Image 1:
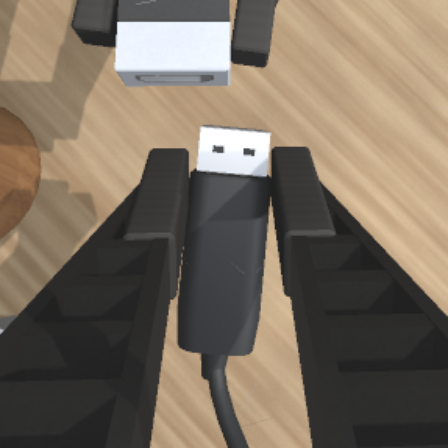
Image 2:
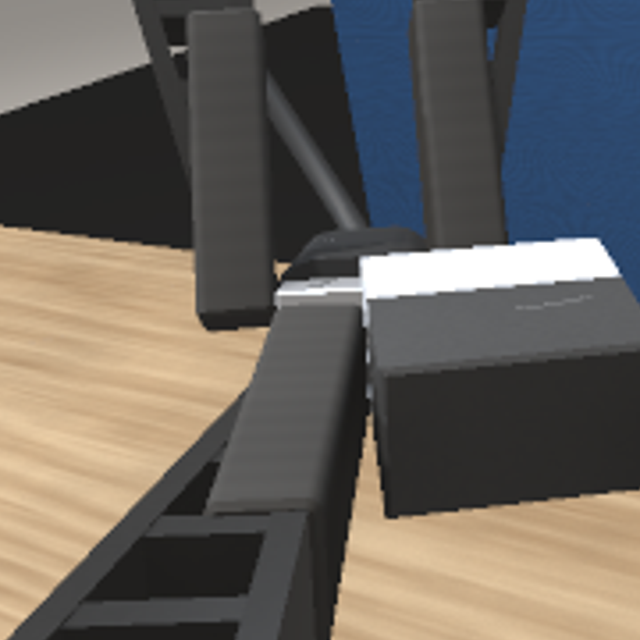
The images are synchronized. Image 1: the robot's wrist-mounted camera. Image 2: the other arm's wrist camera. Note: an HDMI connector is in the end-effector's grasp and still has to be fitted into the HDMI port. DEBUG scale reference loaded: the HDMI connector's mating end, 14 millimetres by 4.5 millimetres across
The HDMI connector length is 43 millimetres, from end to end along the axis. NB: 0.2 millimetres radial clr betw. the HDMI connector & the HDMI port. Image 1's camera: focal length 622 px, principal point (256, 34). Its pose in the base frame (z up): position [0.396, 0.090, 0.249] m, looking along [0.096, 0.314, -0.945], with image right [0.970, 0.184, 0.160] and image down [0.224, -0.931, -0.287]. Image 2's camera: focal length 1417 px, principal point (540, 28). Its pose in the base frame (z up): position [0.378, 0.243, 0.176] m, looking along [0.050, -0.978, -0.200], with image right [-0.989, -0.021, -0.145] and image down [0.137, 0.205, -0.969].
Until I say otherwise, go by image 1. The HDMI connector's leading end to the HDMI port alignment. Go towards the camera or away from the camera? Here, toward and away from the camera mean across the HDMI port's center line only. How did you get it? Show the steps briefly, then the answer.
Image 1: tip at (235, 128), HDMI port at (175, 78)
Image 2: tip at (347, 311), HDMI port at (481, 309)
Let g be the gap along the axis, d the offset away from image 1's camera, and s the offset to the right in image 1
s ≈ 12.3 mm
In image 1 it looks 9.8 mm out along the axis: 0.97 g + 0.25 d - 0.01 s = 9.8
In image 2 it looks 4.4 mm out along the axis: 0.42 g - 0.88 d + 0.22 s = 4.4
Solving: g = 9.6 mm, d = 2.6 mm
=> Towards
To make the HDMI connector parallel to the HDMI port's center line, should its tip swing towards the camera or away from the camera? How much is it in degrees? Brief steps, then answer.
If it were straight, the HDMI connector would be seen about 80° from end-on
It's seen about 95° from end-on
Its tail end leans 95 - 80 = 15° away from the camera, so its tip points towards the camera
=> Away, 15 degrees
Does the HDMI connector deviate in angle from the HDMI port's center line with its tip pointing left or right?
Right
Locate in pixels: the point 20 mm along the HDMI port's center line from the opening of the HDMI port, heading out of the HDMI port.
(172, 179)
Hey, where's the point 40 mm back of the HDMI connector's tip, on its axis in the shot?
(216, 330)
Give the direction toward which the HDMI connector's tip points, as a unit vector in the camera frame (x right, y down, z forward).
[0.09, -0.99, 0.07]
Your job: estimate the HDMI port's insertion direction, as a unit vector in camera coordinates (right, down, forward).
[-0.02, -0.95, 0.32]
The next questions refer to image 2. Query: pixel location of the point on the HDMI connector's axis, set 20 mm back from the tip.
(359, 284)
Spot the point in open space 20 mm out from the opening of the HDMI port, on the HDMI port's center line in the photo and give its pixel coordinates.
(455, 235)
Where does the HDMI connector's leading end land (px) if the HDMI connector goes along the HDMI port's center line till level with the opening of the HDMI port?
(352, 352)
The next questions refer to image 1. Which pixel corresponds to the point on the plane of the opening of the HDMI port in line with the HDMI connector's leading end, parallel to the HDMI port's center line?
(235, 82)
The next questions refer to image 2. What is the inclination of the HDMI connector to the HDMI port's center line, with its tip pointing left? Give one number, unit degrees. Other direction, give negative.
3
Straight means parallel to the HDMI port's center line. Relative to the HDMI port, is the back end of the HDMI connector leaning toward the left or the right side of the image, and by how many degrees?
Toward the right side, 3 degrees
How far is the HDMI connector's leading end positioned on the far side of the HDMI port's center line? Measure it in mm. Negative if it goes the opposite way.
0.9
